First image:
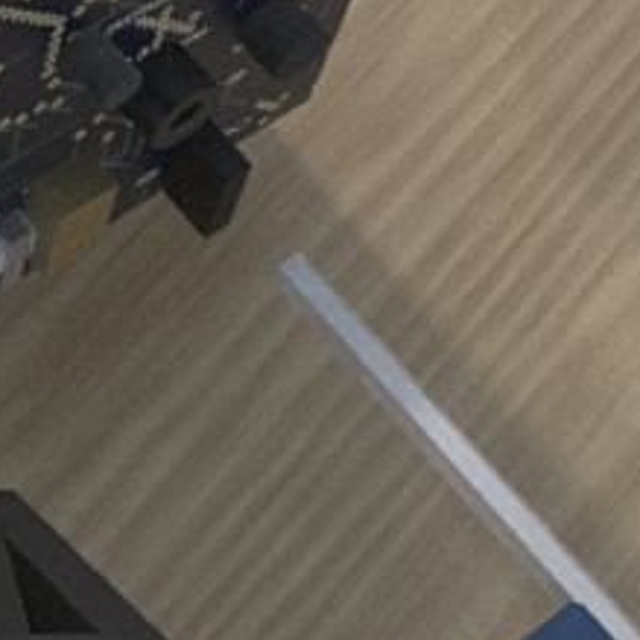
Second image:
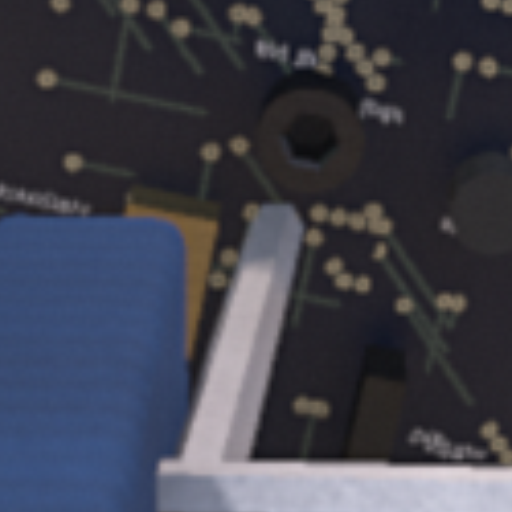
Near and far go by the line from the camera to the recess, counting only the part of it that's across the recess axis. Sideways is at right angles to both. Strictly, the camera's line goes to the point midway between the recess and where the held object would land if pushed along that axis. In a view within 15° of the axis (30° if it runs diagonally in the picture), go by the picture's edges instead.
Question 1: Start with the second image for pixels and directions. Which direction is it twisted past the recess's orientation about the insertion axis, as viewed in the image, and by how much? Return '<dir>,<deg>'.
counterclockwise,11

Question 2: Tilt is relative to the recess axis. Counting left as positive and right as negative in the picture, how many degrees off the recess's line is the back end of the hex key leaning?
2°

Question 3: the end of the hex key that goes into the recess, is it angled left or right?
right

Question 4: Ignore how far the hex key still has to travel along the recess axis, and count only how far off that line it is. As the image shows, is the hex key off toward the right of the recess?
No

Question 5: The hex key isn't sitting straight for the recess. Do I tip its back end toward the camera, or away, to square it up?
Away

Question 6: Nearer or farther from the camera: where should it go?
nearer
